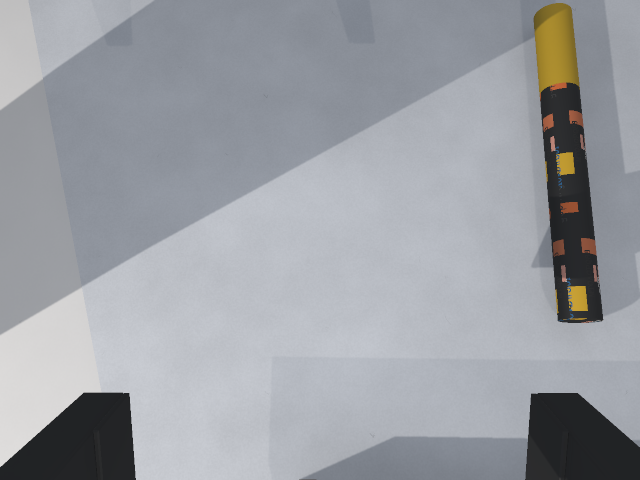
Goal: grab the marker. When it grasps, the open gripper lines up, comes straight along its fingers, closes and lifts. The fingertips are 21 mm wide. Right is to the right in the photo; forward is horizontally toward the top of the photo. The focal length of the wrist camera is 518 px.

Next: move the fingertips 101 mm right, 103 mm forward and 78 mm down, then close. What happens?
It's held firmly, and lifts cleanly.

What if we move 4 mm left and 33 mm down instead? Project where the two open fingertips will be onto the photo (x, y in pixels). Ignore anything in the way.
(162, 425) and (471, 425)
